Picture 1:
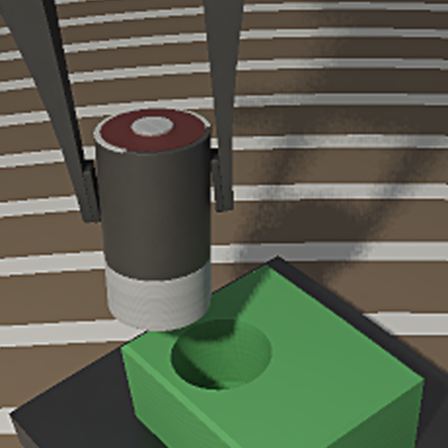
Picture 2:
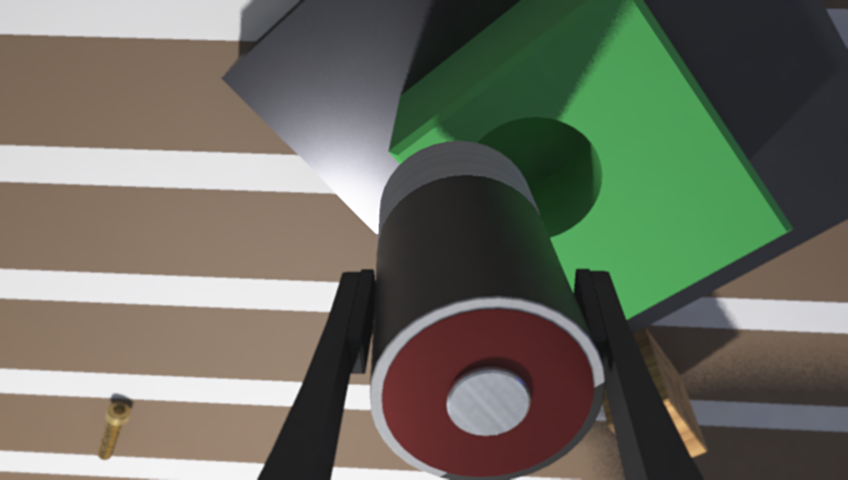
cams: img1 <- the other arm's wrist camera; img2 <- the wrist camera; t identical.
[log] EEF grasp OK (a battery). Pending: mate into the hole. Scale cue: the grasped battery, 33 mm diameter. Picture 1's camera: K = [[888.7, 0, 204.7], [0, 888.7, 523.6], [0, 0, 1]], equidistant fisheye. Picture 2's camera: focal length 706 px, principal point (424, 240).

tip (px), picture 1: (159, 301)
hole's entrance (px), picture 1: (221, 353)
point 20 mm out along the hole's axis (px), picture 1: (216, 308)
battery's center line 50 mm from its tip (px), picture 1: (153, 162)
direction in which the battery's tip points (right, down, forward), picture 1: [0.00, 0.64, 0.77]
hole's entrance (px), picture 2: (531, 182)
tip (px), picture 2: (455, 212)
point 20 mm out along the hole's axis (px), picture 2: (538, 225)
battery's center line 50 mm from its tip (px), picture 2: (479, 351)
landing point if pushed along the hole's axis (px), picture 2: (456, 167)
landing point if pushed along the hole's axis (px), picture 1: (167, 348)
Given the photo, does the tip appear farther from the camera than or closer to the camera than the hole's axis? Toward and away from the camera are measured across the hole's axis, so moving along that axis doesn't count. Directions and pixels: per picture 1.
farther
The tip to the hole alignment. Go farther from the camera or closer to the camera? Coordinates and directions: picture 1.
closer
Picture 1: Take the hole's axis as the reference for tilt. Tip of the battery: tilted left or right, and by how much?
Left by 6°
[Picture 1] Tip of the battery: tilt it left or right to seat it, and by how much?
Right by 6°
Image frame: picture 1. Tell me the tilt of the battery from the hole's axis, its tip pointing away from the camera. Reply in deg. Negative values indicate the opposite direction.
-5
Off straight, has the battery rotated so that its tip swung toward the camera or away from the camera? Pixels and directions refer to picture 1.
Toward the camera
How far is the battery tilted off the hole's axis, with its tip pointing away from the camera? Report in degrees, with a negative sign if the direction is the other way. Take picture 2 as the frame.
5
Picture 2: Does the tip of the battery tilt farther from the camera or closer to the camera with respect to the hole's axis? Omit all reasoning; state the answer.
farther
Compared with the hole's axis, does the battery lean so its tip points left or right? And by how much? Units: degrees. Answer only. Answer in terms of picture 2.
left, 5°
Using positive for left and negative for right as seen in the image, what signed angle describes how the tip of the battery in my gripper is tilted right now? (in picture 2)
5°
